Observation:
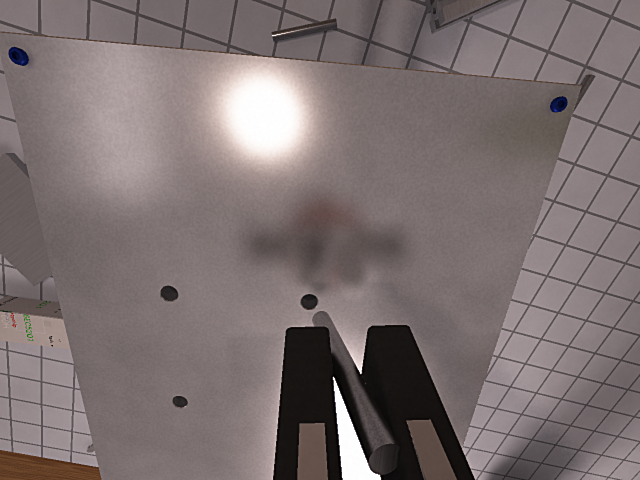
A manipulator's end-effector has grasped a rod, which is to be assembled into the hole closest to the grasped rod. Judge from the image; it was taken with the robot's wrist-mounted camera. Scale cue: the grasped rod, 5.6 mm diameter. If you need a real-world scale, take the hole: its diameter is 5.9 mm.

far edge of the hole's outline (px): x=309, y=309
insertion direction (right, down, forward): [-0.02, -0.30, 0.95]
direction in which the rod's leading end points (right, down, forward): [-0.21, -0.19, 0.96]
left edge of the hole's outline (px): x=300, y=302
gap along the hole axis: 10 mm
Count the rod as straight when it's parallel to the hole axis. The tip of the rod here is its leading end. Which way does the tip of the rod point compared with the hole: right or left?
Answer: Left
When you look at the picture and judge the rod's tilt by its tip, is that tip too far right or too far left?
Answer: The tip is too far left.
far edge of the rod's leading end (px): x=321, y=327
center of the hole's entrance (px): x=309, y=302
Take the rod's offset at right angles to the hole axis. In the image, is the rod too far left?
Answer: No
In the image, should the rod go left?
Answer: Yes
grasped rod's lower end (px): x=321, y=319
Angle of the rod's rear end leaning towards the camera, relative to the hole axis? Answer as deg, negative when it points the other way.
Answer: +6
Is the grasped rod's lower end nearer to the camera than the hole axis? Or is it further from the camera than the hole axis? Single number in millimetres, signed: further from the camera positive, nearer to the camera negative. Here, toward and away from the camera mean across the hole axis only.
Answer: 0
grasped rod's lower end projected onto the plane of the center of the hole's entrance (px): x=320, y=302
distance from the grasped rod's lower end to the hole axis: 4 mm
